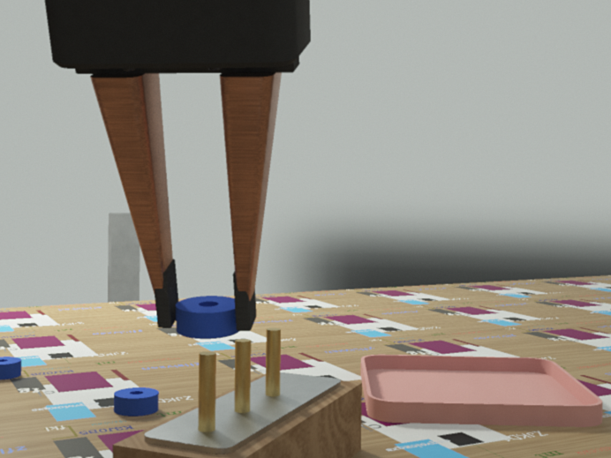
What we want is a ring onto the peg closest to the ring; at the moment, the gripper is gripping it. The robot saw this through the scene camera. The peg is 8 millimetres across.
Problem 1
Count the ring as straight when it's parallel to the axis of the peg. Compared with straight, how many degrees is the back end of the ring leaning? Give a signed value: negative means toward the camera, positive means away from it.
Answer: -7°
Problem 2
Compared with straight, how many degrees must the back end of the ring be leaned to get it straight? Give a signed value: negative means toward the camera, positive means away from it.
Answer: +7°
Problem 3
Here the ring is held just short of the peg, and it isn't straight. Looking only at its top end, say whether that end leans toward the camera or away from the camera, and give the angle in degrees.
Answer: Toward the camera, 7°
